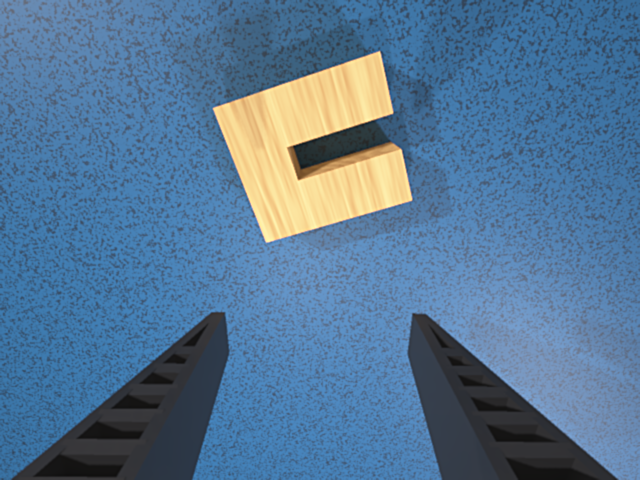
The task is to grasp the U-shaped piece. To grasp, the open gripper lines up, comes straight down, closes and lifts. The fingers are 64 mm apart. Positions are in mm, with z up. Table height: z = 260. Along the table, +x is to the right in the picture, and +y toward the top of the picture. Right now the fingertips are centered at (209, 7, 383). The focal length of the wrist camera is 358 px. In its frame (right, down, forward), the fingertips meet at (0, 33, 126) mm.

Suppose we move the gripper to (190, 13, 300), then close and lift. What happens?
The fingers miss it, and close on air.
